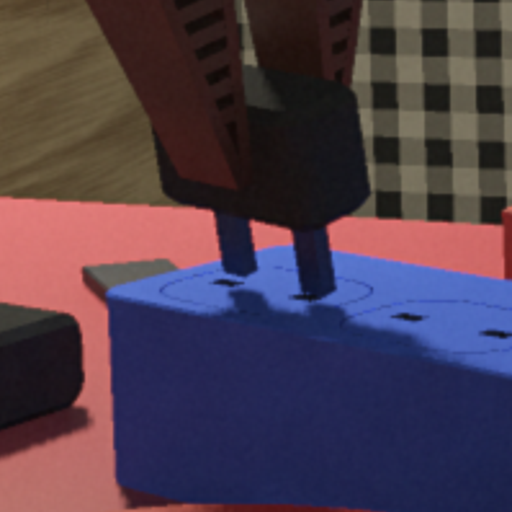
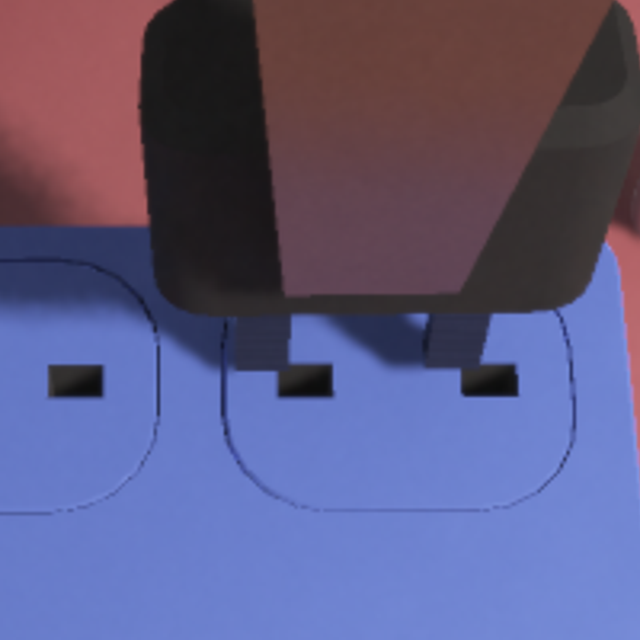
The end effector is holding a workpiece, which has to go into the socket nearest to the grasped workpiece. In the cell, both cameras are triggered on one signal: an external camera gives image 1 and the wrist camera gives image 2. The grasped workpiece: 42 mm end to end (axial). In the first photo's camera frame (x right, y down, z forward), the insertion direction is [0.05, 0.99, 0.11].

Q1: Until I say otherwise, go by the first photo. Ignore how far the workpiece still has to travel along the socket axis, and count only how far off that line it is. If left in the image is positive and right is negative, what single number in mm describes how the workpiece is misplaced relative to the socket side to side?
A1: -3 mm

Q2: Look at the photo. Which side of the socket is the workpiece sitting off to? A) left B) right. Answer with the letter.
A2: B

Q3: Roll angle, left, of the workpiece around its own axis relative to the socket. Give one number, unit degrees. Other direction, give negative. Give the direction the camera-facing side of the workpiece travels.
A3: 1

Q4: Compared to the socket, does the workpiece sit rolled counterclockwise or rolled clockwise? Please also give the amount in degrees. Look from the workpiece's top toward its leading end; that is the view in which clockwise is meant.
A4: Clockwise, 1 degree

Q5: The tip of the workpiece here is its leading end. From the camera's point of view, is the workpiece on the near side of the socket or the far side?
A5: The near side.

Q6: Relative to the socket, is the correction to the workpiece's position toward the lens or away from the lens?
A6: Away from the lens

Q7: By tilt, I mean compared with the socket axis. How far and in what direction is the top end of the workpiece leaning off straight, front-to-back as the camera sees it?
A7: 10° toward the camera

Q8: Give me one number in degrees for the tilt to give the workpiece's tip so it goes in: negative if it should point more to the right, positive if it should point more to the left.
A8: +6°

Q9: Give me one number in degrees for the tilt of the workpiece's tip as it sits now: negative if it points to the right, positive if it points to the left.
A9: -6°
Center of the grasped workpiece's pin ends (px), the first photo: [279, 282]
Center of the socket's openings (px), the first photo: [265, 290]
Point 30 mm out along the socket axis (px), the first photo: [260, 143]
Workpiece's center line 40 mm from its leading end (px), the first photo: [249, 95]
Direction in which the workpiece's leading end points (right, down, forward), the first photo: [0.17, 0.95, 0.27]
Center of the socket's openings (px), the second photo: [396, 380]
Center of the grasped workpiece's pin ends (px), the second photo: [355, 360]
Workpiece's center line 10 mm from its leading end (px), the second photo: [362, 300]
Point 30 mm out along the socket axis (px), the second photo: [443, 231]
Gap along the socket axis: 2 mm
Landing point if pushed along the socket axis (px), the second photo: [353, 370]
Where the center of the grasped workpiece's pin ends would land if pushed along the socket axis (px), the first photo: [279, 294]

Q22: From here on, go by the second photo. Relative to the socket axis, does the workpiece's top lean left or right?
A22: Left

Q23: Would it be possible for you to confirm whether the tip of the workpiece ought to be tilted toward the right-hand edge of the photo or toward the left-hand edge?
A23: It ought to be tilted toward the left-hand edge.

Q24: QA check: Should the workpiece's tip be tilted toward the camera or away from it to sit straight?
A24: The tip should be tilted 10° away from the camera.
